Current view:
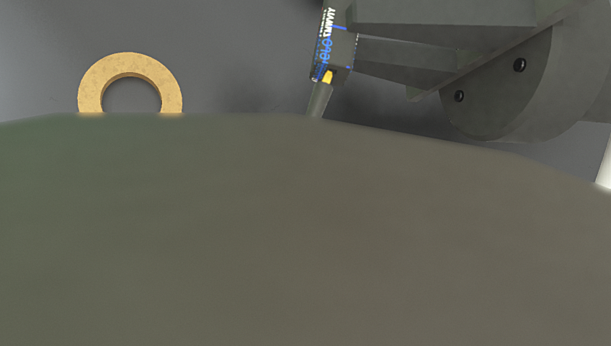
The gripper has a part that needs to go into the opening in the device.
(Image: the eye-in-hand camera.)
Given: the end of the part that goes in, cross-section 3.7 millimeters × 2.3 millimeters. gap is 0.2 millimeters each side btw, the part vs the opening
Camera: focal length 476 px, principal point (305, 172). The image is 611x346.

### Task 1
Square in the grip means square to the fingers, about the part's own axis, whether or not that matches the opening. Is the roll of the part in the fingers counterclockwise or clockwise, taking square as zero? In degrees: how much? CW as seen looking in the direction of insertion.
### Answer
Hard to tell from this view: somewhere between 33° clockwise and 9° counterclockwise. A closer look or another angle would help.
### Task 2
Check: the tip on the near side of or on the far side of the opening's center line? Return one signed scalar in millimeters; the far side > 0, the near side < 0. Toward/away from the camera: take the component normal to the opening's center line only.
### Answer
-1.5
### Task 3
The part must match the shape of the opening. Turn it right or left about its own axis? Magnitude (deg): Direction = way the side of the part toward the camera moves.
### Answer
Unclear from this view: probably between 34° left and 8° right. I'd look again from closer, or from another side.
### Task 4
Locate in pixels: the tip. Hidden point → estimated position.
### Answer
(329, 72)
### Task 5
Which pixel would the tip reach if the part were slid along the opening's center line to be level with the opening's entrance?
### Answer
(329, 69)
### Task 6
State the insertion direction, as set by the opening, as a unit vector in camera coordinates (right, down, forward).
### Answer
[0.18, -0.97, 0.19]
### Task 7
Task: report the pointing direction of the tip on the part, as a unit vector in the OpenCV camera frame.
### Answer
[0.33, -0.92, 0.20]
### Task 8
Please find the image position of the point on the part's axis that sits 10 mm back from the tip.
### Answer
(319, 99)
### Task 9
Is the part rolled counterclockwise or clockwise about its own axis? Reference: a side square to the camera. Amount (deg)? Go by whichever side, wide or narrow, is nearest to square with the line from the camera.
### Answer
Can't tell exactly from this view: probably between 20° clockwise and 22° counterclockwise. A closer look or another angle would help.
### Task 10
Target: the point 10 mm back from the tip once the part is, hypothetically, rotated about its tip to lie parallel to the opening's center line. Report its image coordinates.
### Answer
(323, 101)
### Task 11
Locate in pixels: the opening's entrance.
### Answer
(332, 71)
